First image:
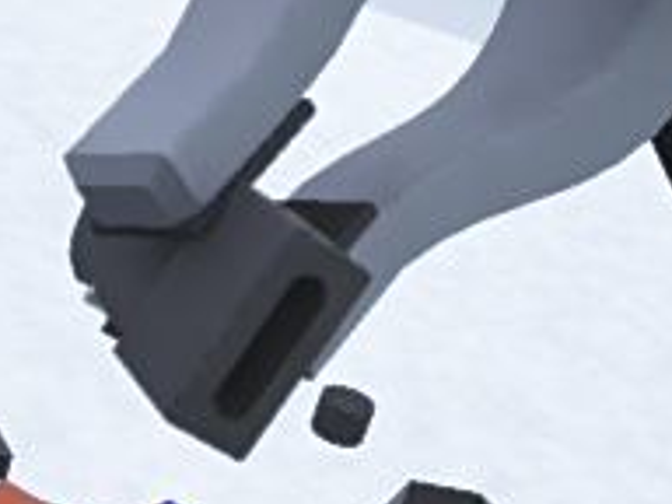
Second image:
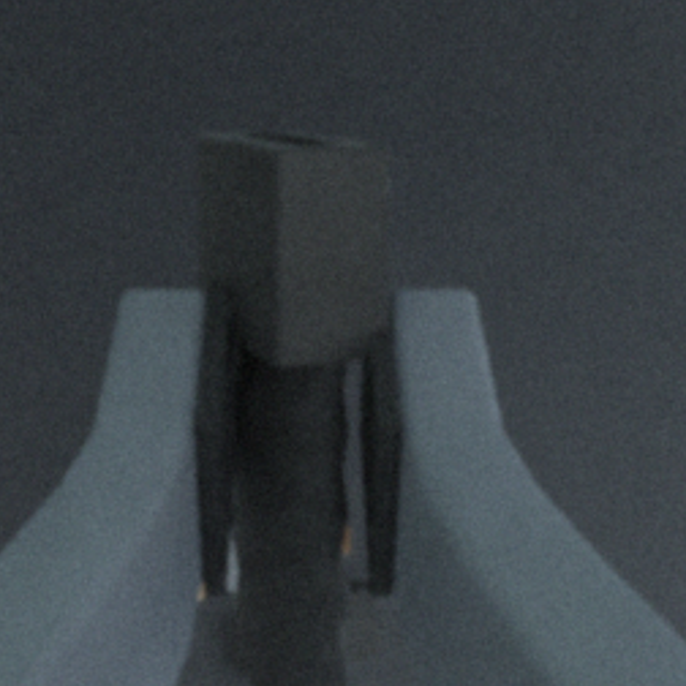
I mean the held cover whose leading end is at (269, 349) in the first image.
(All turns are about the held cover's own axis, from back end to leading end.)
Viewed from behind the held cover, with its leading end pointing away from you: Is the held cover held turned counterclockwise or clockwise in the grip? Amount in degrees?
Clockwise, 21°
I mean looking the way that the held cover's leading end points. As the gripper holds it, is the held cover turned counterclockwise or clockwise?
Clockwise
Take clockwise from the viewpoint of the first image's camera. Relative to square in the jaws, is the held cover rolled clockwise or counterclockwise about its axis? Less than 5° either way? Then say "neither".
Counterclockwise
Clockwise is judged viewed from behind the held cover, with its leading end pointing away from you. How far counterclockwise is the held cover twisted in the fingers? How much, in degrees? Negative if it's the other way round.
-21
